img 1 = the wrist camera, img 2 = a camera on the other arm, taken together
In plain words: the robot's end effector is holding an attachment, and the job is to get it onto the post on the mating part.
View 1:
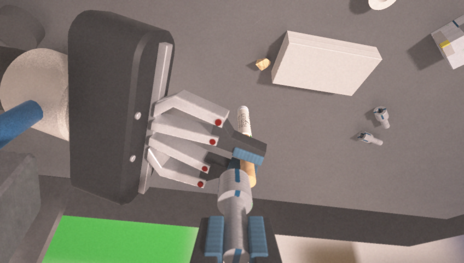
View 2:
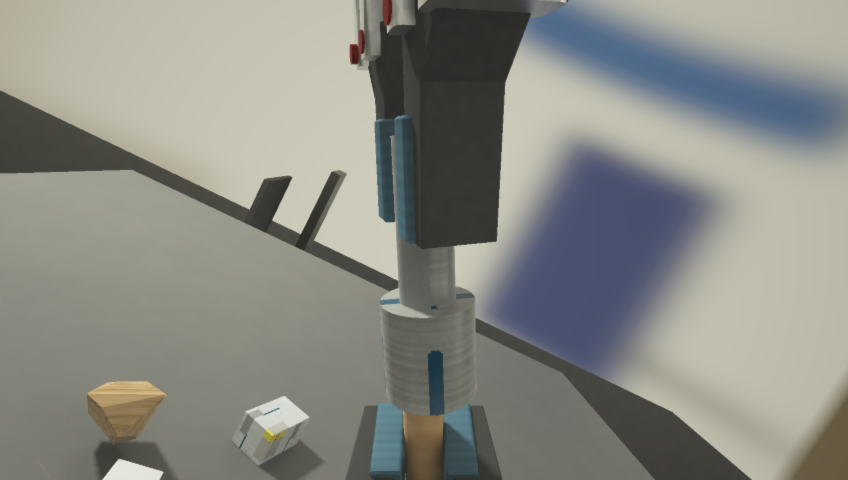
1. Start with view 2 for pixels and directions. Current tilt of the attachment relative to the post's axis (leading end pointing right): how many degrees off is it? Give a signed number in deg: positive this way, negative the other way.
1
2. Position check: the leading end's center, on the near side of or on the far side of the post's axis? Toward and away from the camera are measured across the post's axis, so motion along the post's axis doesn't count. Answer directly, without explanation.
near side
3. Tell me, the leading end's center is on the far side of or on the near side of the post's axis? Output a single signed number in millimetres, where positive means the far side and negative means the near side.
-8.9
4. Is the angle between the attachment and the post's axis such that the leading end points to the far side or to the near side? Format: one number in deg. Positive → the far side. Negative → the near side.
-1
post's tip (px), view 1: [248, 181]
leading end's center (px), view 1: [234, 181]
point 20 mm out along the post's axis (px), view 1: [250, 203]
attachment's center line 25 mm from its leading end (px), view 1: [235, 209]
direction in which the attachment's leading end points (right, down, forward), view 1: [-0.01, -0.42, 0.91]
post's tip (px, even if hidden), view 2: [421, 369]
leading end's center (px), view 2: [430, 388]
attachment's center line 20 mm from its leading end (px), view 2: [427, 303]
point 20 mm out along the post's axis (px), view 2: [419, 291]
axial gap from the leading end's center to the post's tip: 0.4 mm
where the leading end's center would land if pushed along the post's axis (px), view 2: [430, 390]
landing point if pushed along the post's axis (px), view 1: [234, 181]
